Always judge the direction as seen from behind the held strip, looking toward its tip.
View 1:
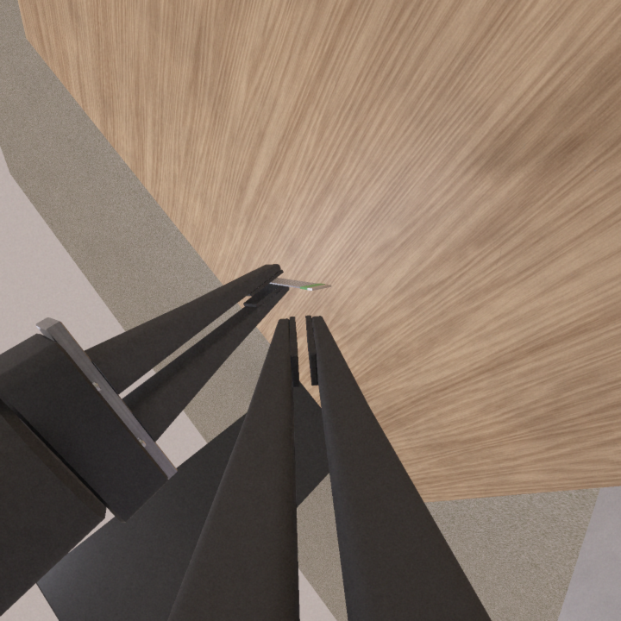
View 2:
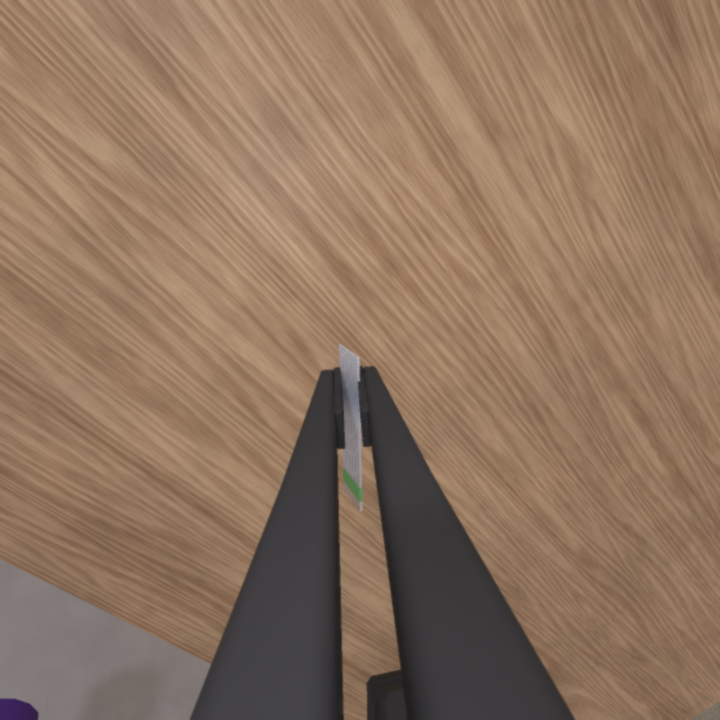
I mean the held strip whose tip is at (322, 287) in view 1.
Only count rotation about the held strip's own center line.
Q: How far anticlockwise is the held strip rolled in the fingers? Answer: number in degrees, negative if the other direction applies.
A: 23

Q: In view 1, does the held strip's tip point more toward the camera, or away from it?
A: toward

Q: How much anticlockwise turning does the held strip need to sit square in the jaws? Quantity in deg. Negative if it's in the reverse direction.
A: -23
